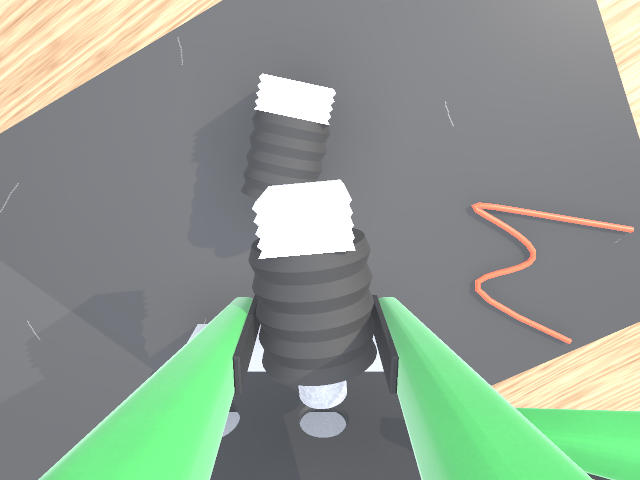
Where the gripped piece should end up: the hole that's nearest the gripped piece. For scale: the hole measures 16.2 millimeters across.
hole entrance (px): [322, 418]
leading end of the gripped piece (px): [323, 394]
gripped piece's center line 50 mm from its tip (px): [309, 251]
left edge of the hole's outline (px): [299, 418]
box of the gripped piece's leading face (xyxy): [301, 381, 345, 409]
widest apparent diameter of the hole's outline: 47 px
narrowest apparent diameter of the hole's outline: 32 px
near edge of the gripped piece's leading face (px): [323, 408]
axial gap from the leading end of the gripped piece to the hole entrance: 11 mm
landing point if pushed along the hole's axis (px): [323, 422]
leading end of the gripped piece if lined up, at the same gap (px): [323, 391]
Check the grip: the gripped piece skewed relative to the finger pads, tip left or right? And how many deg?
right, 5 degrees
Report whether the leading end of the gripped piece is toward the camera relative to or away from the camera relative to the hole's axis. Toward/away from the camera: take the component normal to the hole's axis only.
toward
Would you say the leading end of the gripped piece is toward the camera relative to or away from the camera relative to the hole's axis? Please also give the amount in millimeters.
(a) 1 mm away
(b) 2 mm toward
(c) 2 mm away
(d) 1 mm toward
b
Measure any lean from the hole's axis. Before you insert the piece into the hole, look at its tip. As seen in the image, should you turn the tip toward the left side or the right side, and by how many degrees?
The left side, 5 degrees
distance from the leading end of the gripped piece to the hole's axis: 2 mm
